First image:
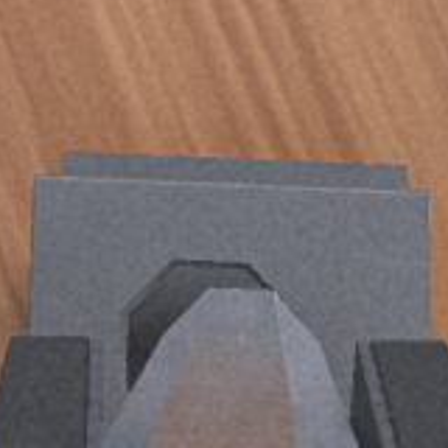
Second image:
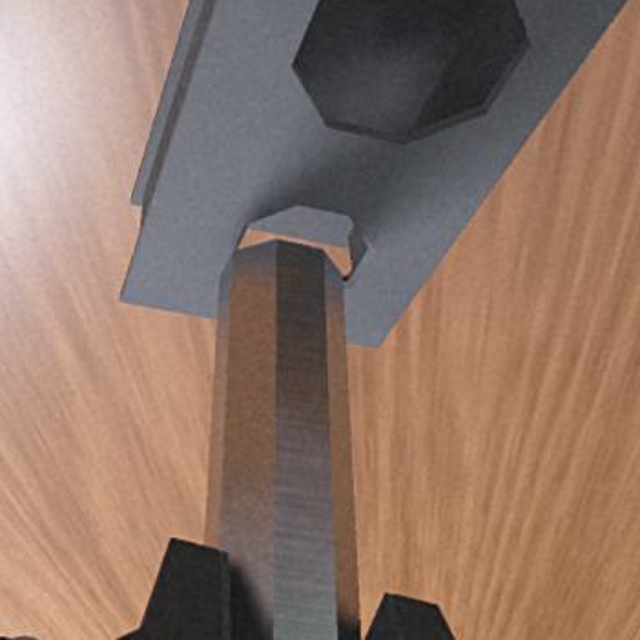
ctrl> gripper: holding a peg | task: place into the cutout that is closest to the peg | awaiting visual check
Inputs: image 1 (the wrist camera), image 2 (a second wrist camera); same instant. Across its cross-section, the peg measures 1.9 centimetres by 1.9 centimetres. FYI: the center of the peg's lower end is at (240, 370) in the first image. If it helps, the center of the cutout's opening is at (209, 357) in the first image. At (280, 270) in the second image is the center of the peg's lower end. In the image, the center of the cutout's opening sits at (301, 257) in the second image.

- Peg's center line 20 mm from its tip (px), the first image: (238, 397)
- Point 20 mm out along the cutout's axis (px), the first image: (201, 406)
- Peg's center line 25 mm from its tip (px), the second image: (280, 409)
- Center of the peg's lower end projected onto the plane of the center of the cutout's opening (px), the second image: (279, 252)
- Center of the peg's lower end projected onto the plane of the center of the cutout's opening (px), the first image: (241, 361)

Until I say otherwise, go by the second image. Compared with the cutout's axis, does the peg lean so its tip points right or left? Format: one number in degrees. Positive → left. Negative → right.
-3

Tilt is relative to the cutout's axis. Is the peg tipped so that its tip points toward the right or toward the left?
Its tip points toward the right.

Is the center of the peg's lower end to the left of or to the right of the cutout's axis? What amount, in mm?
4 mm left

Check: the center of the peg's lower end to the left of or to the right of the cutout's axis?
Left

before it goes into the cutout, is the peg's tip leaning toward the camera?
yes

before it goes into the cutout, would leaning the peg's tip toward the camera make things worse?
yes

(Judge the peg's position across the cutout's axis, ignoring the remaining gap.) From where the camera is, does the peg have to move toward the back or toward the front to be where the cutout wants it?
back

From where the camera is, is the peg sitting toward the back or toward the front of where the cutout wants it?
front
